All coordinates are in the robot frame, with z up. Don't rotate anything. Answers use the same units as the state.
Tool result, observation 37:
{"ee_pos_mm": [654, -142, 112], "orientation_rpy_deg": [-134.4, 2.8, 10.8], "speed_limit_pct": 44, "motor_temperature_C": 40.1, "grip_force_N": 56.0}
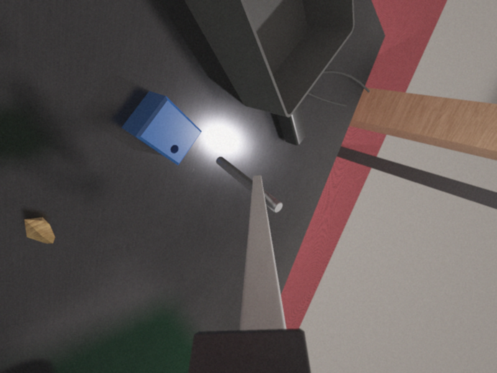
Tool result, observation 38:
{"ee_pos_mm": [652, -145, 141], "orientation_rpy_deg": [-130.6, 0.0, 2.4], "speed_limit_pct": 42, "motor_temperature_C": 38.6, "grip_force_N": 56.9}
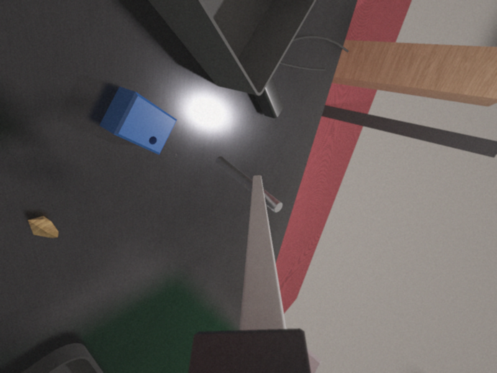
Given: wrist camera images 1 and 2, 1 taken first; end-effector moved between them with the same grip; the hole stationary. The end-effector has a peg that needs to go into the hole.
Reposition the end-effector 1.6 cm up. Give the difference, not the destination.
[0, 0, 16]
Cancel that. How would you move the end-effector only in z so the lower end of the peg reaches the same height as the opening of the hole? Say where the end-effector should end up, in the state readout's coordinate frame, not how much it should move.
[652, -145, 68]
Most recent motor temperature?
38.6 C
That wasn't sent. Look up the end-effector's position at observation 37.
[654, -142, 112]
